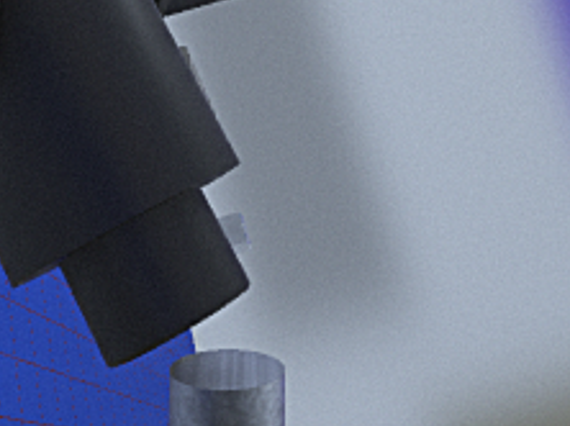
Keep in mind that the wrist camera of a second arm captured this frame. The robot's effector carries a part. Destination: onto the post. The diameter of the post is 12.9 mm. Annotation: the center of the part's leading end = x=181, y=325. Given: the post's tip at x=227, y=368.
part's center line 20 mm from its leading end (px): x=101, y=166
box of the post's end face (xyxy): [168, 349, 284, 390]
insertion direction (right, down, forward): [0.00, 1.00, -0.07]
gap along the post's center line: 4 mm
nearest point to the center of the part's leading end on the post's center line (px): x=227, y=327
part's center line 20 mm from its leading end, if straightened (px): x=181, y=145
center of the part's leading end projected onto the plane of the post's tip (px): x=181, y=366
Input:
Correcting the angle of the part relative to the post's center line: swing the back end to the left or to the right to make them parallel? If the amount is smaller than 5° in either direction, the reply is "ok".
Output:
right
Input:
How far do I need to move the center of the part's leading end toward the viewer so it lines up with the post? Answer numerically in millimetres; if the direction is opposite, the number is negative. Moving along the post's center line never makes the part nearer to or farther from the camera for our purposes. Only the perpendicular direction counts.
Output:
+1
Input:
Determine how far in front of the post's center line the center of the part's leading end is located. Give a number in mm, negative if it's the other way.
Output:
-1
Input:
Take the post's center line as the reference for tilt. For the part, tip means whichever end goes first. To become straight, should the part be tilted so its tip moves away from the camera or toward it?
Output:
It should be tilted so its tip moves away from the camera.
